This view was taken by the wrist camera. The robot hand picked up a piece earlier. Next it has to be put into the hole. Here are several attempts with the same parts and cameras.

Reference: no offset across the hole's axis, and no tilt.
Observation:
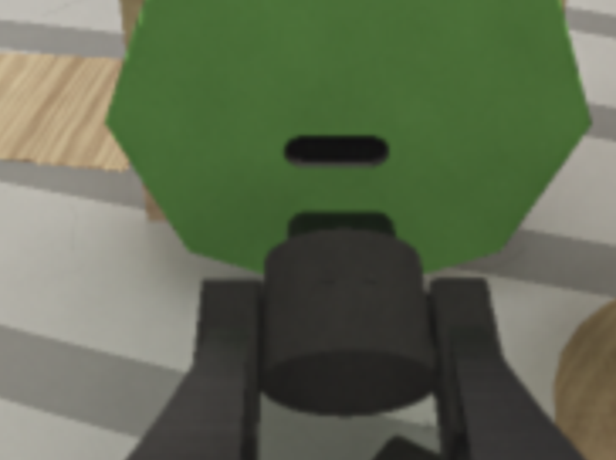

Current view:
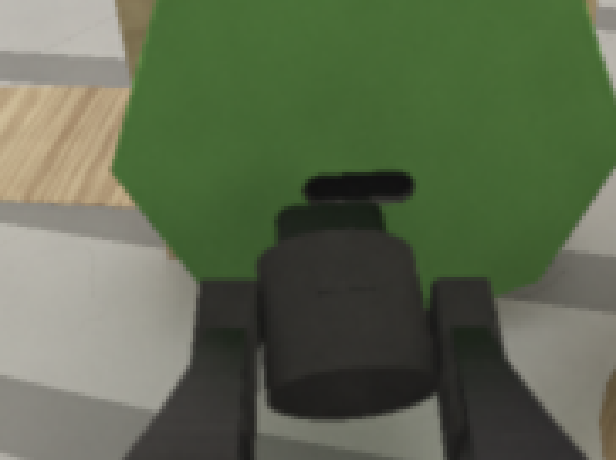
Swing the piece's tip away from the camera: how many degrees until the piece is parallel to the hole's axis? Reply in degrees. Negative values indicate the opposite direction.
9
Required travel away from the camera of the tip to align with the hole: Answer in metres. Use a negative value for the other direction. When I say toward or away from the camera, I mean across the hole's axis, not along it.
0.0015

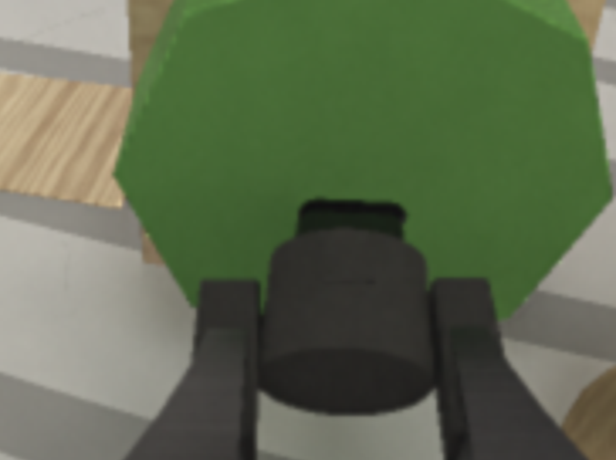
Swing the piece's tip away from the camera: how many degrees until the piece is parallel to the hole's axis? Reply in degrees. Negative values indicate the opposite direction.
-1
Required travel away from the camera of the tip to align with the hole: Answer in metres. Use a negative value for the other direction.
0.0050

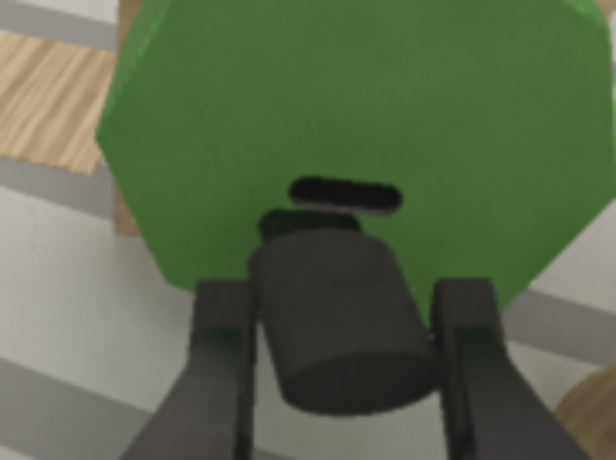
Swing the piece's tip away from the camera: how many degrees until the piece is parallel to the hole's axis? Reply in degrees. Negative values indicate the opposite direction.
2
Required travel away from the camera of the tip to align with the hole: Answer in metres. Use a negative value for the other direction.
-0.0014
